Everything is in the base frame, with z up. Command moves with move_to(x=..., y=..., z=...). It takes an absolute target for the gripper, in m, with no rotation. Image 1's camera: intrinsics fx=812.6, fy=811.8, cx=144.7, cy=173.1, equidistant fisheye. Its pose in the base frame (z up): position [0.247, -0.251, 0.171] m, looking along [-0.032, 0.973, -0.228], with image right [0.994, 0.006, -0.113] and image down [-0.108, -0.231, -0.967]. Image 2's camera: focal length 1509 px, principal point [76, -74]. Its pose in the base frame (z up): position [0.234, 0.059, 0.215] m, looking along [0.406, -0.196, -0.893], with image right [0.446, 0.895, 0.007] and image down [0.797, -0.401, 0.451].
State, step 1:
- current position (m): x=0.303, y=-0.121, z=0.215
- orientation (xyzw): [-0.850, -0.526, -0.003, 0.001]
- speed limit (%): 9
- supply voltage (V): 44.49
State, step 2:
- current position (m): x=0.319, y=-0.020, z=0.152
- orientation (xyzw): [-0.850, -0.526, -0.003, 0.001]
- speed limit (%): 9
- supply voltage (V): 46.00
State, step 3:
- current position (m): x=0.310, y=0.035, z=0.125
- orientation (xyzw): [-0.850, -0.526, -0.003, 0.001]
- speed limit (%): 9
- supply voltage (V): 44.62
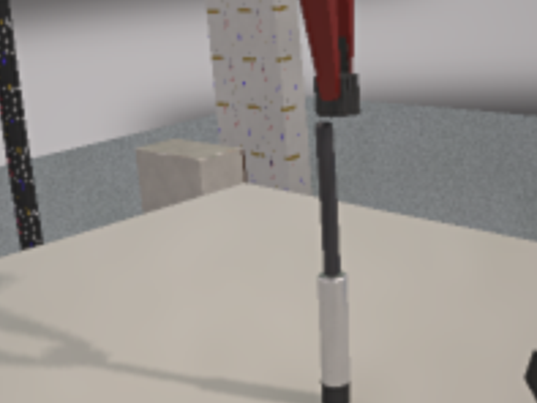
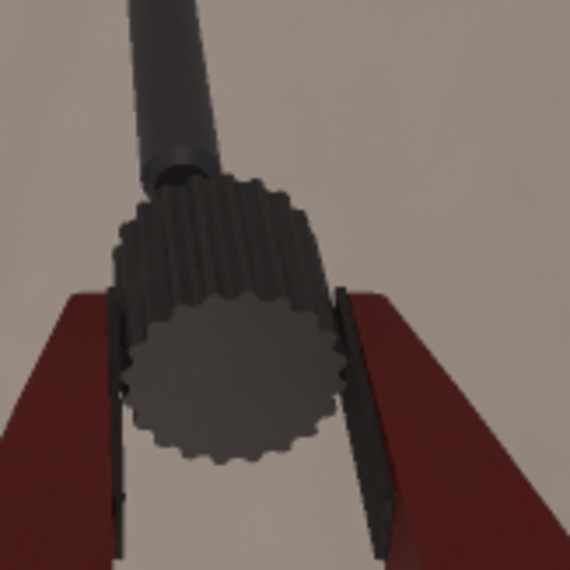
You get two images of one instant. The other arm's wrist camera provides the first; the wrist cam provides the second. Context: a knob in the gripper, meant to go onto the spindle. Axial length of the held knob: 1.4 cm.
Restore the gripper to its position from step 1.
move_to(x=0.303, y=-0.121, z=0.215)
